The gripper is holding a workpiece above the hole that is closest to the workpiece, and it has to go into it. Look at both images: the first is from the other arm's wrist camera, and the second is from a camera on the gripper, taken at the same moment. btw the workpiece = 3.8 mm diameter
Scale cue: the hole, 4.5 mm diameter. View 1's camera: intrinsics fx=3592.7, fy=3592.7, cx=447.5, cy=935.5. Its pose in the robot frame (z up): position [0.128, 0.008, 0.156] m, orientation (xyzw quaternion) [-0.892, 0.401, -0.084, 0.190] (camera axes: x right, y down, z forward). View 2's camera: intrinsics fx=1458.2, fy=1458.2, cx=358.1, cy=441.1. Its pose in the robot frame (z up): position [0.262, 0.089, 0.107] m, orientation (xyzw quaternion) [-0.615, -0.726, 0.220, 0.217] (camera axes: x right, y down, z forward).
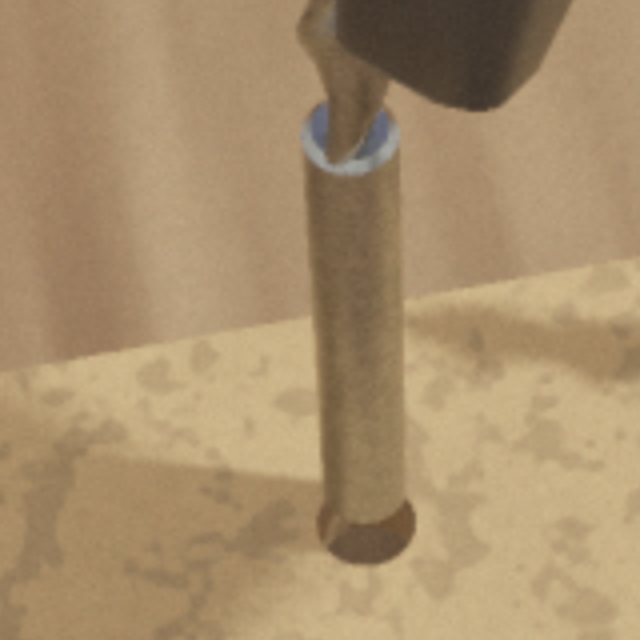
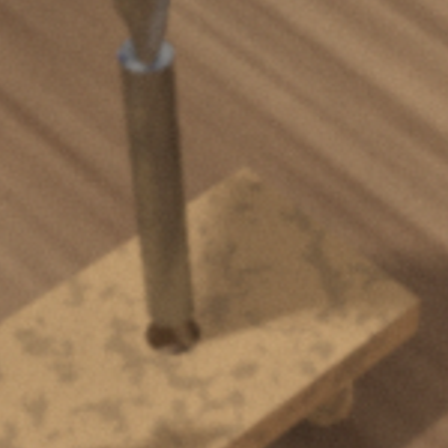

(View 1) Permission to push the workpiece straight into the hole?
Yes. It's lined up and straight, so push it straight in.
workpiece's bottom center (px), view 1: [364, 491]
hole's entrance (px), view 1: [366, 523]
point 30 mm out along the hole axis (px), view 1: [347, 115]
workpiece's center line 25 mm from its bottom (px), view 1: [351, 152]
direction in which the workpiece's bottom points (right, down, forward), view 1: [0.00, 0.40, 0.91]
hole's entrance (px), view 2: [172, 334]
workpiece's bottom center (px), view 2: [170, 312]
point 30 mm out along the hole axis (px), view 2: [145, 39]
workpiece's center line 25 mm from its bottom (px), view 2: [147, 66]
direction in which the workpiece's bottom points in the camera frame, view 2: [-0.04, 0.59, 0.81]
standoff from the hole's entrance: 2.8 mm
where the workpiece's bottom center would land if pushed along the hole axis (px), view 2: [172, 334]
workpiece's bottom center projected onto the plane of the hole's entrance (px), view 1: [366, 522]
